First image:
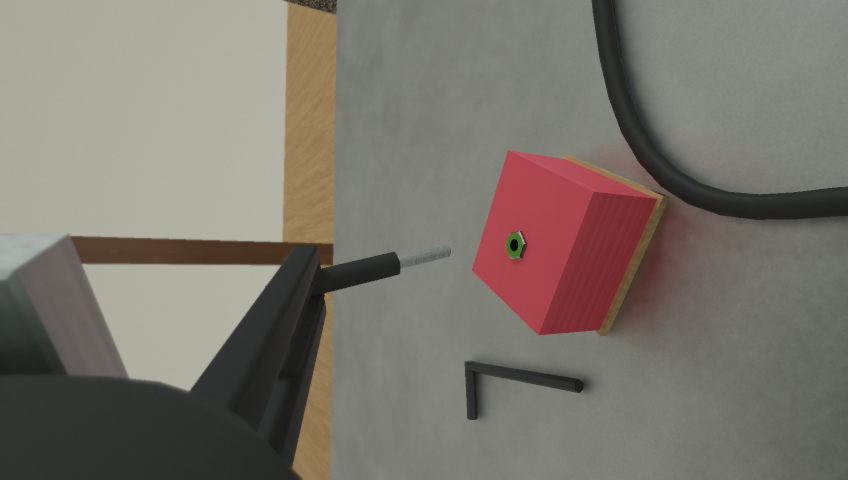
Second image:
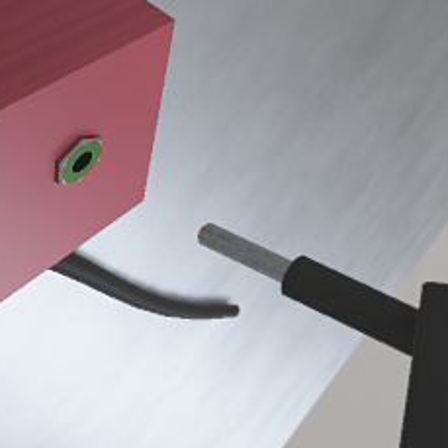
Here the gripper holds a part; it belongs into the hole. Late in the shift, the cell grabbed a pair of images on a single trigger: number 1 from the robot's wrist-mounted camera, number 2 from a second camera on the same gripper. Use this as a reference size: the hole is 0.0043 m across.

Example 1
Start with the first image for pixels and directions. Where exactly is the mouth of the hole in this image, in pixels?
(514, 245)
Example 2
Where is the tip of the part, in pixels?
(449, 250)
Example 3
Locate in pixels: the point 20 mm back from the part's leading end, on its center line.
(389, 264)
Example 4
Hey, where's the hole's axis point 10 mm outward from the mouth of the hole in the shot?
(490, 244)
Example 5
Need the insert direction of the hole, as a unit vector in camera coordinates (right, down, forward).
[0.88, 0.03, 0.47]
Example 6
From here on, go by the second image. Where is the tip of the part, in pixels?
(203, 232)
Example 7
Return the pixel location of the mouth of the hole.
(82, 162)
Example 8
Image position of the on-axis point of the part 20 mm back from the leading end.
(304, 280)
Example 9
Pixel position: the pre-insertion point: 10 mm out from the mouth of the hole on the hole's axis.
(129, 195)
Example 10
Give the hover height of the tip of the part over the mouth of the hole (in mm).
24.6
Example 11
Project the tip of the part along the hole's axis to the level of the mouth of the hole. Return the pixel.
(85, 149)
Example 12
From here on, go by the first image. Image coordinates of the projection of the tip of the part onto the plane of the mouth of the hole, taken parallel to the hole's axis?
(511, 251)
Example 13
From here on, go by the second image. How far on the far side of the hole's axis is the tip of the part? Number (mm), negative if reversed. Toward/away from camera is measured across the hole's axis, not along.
-2.0
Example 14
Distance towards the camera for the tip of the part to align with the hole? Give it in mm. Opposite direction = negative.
-2.0
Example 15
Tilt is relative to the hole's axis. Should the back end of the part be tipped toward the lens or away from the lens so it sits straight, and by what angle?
Away from the lens, 12.6°
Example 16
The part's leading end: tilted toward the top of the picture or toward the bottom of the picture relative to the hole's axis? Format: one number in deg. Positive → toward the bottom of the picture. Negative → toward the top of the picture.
8.4
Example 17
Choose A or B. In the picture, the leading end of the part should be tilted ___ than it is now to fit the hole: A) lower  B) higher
B
